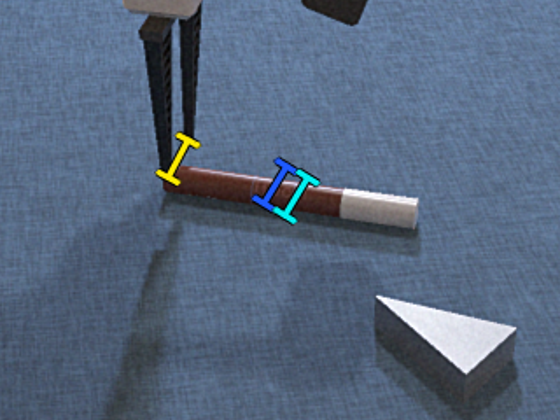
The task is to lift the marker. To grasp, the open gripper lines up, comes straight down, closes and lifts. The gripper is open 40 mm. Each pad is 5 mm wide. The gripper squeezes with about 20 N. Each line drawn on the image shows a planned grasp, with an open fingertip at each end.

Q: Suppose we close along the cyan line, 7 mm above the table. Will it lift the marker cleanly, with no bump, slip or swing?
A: Yes
